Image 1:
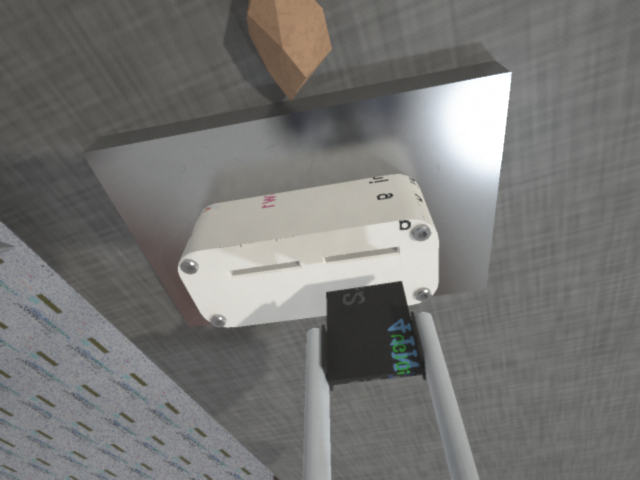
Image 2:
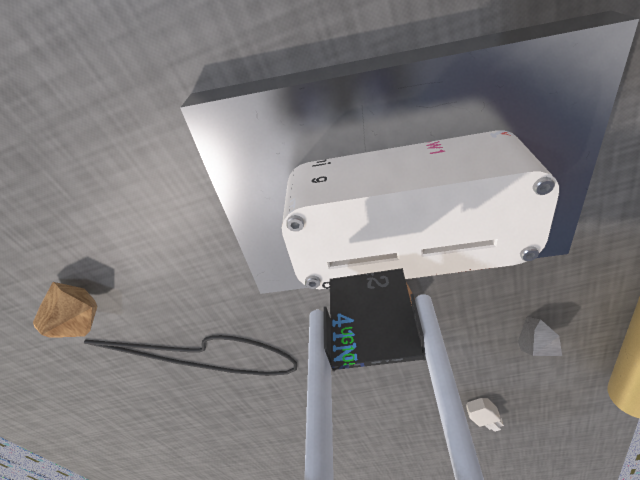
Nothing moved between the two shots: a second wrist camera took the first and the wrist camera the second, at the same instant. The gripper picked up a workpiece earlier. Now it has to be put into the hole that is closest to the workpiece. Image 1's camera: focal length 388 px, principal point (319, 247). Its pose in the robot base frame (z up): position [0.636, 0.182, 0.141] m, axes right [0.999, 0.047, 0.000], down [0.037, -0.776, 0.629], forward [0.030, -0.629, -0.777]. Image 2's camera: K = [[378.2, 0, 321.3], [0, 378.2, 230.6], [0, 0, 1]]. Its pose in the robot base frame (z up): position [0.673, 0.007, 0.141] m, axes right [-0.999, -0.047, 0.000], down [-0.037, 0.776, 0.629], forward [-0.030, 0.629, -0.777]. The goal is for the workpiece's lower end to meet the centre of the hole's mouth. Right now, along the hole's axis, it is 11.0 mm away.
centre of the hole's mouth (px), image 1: (361, 256)
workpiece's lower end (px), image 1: (364, 288)
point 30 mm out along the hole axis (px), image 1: (370, 327)
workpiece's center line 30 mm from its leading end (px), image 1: (374, 371)
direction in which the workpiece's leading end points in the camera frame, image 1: [0.00, -0.63, 0.78]
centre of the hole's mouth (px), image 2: (363, 261)
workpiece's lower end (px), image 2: (366, 275)
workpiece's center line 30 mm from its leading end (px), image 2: (376, 356)
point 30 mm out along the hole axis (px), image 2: (371, 331)
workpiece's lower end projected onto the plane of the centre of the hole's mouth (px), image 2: (363, 252)
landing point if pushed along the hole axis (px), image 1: (361, 265)

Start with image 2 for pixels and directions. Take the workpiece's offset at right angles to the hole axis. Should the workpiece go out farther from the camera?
Yes

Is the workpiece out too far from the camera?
No

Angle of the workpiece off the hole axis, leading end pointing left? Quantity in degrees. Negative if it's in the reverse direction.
0.0
